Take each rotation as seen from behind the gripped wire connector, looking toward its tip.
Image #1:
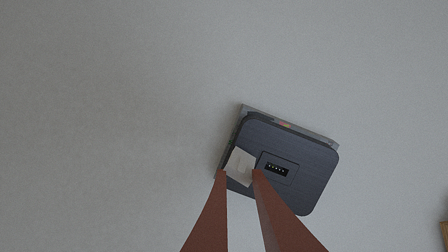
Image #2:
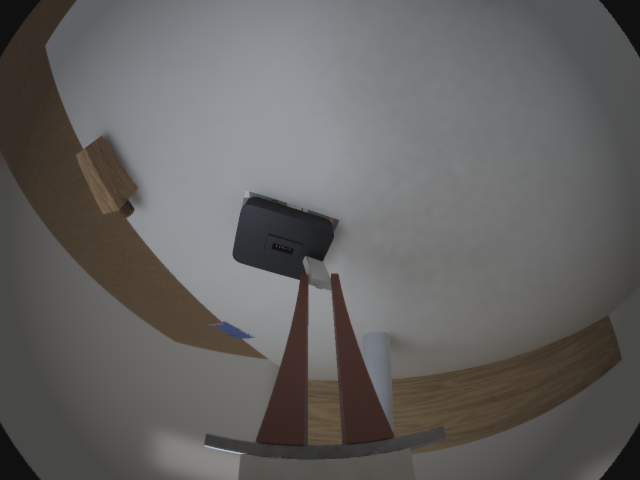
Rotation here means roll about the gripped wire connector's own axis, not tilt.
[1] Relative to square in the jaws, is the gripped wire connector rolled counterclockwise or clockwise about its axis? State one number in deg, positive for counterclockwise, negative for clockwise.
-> -29
